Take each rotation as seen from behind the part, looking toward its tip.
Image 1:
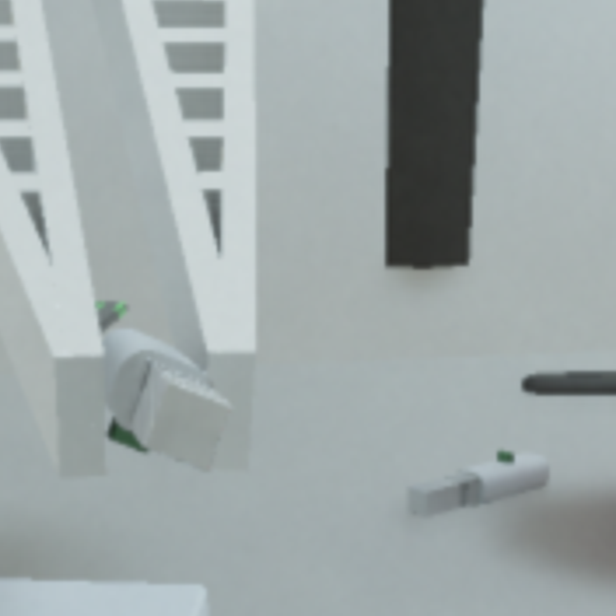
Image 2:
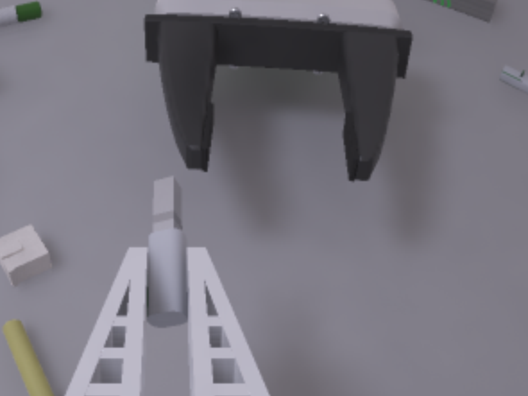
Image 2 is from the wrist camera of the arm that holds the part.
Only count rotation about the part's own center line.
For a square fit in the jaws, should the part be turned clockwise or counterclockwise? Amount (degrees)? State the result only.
clockwise, 23°
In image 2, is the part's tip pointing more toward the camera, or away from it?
away
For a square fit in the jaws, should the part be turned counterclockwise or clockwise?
clockwise
